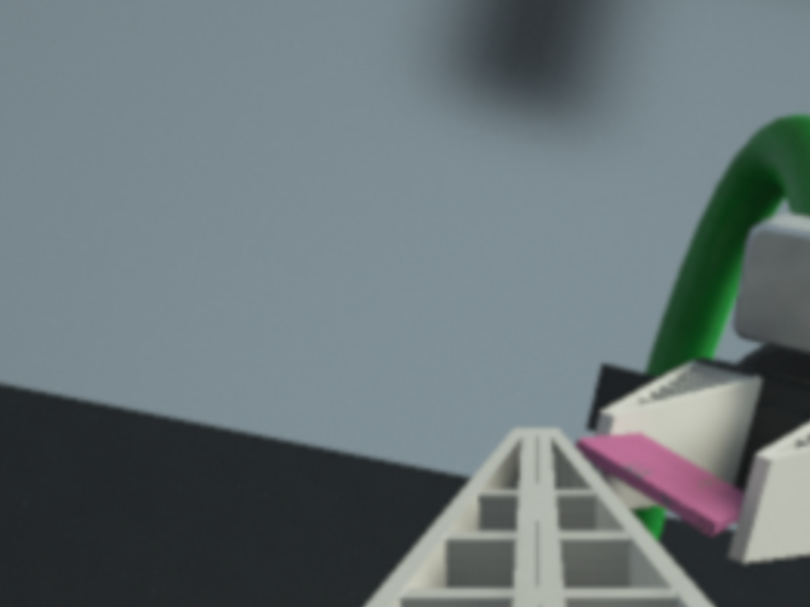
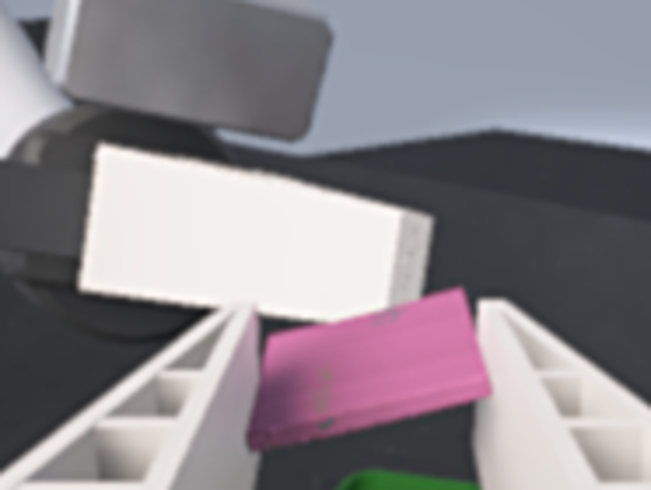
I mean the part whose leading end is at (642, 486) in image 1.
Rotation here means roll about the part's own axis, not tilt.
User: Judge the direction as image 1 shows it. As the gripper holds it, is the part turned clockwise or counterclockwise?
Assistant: clockwise

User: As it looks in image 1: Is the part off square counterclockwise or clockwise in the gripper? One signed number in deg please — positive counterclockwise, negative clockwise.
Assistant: -14.5
